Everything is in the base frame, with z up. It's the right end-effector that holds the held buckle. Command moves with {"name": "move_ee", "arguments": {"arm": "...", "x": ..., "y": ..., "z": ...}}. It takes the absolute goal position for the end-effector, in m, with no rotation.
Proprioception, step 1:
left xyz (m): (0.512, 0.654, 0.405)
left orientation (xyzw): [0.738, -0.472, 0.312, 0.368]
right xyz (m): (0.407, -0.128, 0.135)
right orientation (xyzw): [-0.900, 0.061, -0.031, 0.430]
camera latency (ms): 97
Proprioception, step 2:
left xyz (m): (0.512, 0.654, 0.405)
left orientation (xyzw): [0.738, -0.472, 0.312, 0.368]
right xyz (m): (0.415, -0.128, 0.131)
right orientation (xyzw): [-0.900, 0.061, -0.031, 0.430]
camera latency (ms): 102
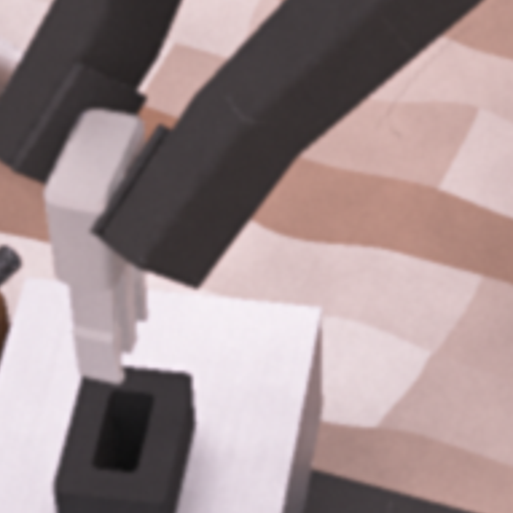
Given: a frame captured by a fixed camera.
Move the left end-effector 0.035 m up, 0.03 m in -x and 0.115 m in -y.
{"name": "move_ee", "arguments": {"arm": "left", "x": 0.482, "y": 0.539, "z": 0.440}}

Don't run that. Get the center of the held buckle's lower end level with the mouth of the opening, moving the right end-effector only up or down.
{"name": "move_ee", "arguments": {"arm": "right", "x": 0.415, "y": -0.128, "z": 0.109}}
